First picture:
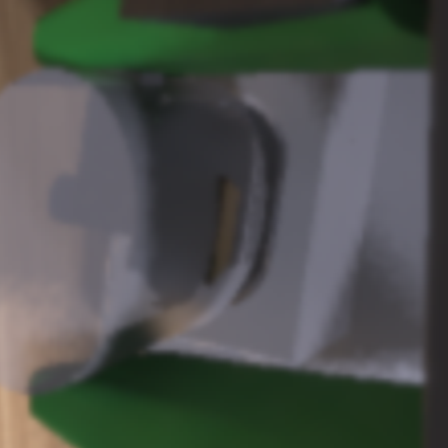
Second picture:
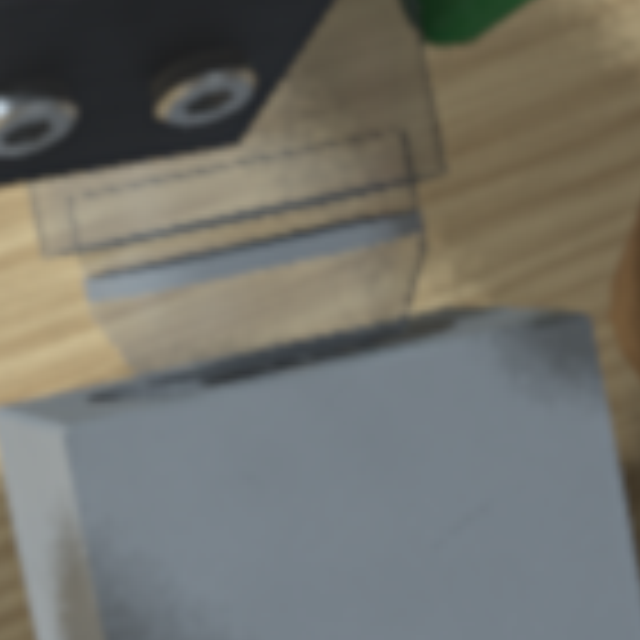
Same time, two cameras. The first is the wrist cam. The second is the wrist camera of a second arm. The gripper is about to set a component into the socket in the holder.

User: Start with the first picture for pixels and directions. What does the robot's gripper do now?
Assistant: It's lined up and straight, so push it straight in.

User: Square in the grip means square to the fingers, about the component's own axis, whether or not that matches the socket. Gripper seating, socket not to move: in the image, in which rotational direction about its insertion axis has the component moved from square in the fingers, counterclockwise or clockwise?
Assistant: Clockwise

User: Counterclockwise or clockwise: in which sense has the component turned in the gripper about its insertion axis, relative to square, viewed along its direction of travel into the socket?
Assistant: Clockwise

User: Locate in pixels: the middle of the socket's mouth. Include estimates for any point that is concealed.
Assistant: (216, 199)

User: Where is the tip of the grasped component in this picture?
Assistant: (216, 199)

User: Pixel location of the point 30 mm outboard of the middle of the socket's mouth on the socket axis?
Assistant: (94, 222)

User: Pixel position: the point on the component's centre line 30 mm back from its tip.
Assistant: (93, 222)

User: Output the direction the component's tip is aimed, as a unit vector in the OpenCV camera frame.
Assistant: [0.37, -0.04, 0.93]

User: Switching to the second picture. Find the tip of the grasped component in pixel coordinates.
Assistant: (273, 357)

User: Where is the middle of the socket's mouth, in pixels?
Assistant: (274, 360)

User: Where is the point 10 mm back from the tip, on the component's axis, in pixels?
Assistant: (240, 187)

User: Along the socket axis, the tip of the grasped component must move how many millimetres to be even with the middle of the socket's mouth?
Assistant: 0.2 mm

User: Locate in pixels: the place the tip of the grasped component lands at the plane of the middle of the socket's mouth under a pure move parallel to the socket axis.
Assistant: (274, 360)

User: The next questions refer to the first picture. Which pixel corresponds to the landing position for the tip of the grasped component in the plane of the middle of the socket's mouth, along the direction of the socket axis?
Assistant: (216, 199)
